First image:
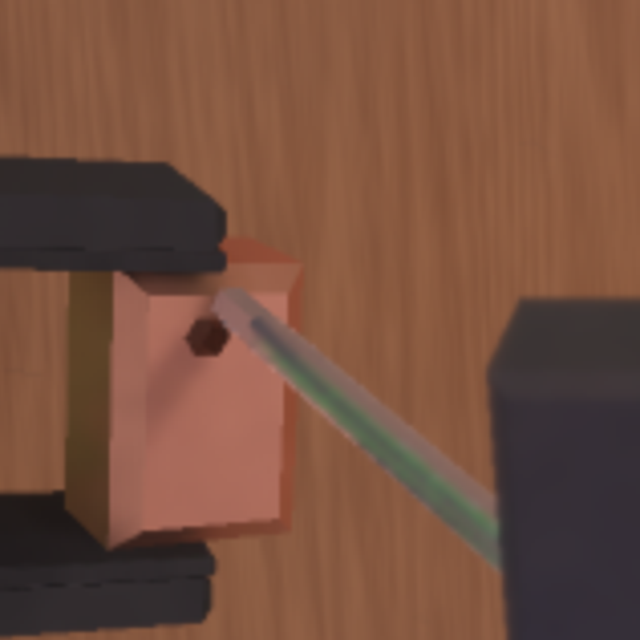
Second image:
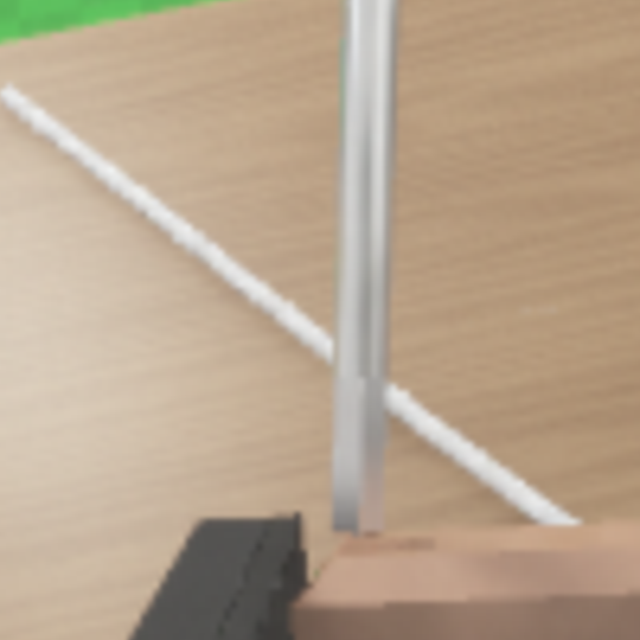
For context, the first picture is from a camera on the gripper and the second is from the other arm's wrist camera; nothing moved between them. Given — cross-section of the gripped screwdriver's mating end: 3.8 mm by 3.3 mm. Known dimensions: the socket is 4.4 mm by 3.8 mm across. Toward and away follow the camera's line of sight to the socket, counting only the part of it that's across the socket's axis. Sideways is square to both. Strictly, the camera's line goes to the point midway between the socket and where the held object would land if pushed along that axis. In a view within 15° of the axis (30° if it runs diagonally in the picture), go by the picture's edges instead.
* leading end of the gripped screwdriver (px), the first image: [230, 304]
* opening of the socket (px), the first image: [207, 337]
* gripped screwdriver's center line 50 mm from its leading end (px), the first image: [446, 490]
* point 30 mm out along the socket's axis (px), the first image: [339, 419]
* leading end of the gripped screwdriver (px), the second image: [356, 532]
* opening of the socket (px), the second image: [404, 544]
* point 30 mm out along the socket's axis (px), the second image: [389, 75]
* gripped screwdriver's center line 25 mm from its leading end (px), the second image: [366, 143]
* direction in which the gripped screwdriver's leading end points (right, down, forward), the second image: [-0.02, 1.00, -0.06]
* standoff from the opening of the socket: 0.7 mm
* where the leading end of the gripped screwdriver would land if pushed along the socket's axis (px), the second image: [356, 543]
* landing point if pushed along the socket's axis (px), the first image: [228, 302]
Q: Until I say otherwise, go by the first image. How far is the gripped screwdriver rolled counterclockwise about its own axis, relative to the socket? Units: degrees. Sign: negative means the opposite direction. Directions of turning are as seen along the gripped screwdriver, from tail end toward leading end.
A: +10
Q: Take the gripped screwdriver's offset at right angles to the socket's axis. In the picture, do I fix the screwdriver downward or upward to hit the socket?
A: Fix it downward in the picture.
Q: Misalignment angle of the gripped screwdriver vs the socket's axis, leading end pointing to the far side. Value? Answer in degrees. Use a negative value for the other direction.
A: 0
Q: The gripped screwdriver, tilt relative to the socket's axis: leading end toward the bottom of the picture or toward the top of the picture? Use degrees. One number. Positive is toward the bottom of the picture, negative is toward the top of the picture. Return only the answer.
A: -4
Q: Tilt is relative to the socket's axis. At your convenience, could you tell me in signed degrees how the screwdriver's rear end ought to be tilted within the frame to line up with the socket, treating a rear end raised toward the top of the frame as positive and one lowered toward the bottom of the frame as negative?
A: +4°
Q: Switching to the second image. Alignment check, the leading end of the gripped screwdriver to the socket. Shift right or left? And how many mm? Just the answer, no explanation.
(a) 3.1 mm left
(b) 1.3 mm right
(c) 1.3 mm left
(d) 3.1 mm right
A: d
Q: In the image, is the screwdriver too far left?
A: Yes
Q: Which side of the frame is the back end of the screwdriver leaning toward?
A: Right
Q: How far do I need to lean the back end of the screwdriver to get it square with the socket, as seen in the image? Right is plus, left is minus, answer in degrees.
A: -3°
